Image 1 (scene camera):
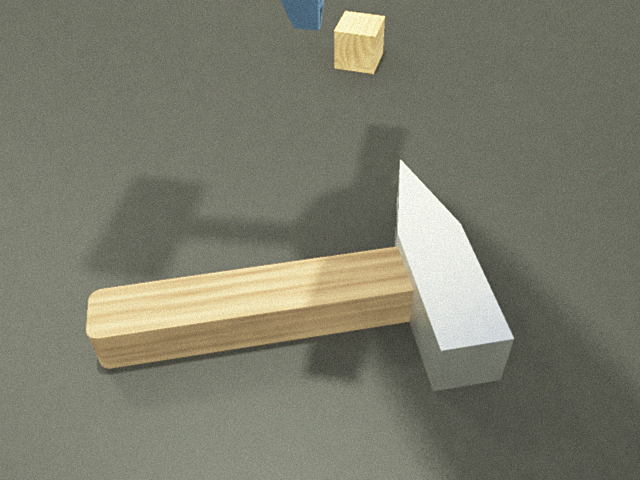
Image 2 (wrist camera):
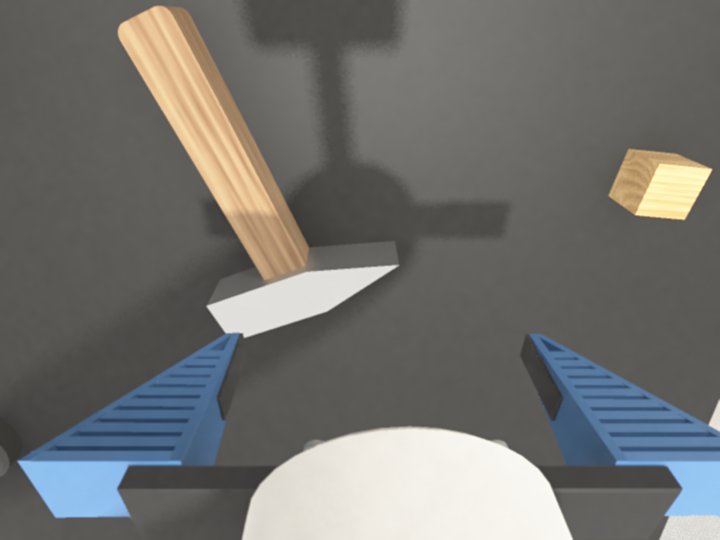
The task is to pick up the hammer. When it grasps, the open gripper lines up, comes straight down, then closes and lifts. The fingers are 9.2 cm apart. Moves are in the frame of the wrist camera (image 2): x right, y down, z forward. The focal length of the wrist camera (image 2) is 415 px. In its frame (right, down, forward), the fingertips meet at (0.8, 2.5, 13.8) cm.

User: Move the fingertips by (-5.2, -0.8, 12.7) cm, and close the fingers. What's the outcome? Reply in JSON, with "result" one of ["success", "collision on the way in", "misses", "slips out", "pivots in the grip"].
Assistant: {"result": "collision on the way in"}

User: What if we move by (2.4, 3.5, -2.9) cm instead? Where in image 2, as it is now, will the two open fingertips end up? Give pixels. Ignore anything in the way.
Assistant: (308, 499) and (659, 498)

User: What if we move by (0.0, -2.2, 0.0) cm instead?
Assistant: (245, 276) and (522, 277)

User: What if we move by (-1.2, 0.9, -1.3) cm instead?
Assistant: (194, 381) and (499, 382)

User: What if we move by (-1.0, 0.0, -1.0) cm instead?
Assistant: (203, 349) and (503, 350)

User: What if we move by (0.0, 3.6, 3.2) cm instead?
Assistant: (267, 416) and (491, 417)

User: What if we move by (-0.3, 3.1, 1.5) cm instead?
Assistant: (247, 421) and (497, 421)

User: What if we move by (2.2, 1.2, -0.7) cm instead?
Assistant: (308, 387) and (599, 388)
